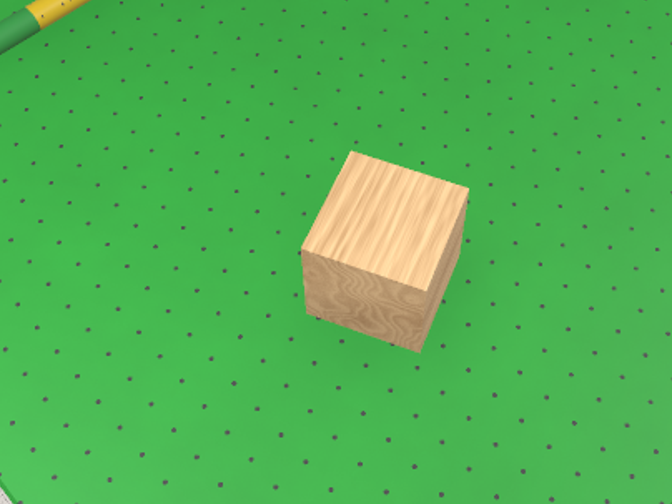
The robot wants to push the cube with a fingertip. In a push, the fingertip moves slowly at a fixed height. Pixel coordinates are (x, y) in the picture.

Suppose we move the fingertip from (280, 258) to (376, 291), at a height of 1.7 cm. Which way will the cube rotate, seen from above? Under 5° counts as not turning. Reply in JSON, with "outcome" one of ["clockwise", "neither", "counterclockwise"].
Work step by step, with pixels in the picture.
In the picture, it goes mostly right.
The center of mass is at (385, 252). Projected to the push's height, it's at (385, 266).
The push's line passes below the center of mass.
Pushing right, below the center of mass, turns it counterclockwise.
Answer: {"outcome": "counterclockwise"}
